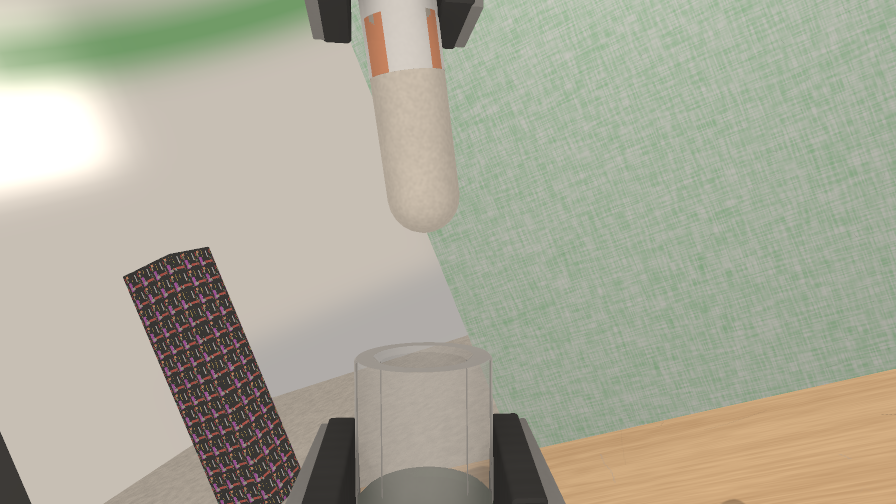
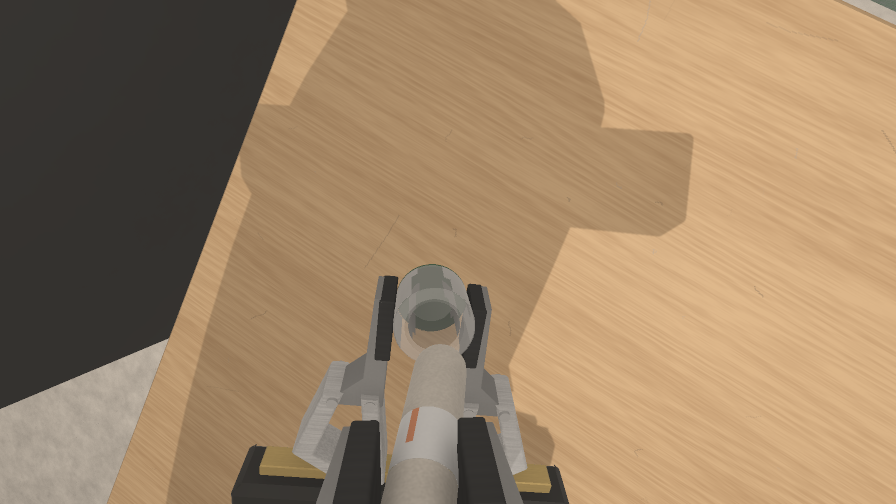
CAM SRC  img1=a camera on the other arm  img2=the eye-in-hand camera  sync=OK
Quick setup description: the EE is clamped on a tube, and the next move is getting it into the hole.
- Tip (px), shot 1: (428, 231)
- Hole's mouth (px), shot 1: (423, 355)
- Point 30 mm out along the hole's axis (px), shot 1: (422, 208)
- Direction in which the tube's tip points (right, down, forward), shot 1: [0.12, 0.98, 0.18]
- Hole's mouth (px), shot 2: (434, 327)
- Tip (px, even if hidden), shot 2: (442, 356)
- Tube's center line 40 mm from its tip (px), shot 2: (425, 462)
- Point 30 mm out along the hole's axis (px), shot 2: (438, 368)
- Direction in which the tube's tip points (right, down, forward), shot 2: [0.08, -0.38, 0.92]
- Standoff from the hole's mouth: 25.3 mm
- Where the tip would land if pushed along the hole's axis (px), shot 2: (438, 323)
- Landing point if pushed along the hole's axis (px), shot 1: (429, 353)
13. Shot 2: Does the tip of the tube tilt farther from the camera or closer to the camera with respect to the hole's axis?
Closer
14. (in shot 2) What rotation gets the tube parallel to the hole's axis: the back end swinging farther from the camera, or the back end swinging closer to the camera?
Closer
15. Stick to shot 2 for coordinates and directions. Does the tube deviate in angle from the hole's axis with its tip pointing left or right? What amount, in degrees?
Right, 9°
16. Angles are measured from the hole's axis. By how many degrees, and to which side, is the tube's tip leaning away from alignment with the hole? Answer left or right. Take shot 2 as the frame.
9 degrees, right
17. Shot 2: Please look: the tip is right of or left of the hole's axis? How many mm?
Right, 1.6 mm
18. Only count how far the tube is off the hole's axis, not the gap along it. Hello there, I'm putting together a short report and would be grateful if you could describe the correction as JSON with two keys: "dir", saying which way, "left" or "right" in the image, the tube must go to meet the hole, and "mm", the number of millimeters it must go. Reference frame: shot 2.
{"dir": "left", "mm": 1.6}
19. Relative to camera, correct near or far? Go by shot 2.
Far
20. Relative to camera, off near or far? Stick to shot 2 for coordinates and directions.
Near
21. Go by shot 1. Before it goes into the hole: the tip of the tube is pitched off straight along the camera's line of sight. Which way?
Away from the lens
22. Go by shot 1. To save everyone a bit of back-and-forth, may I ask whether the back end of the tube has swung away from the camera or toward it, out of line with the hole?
Toward
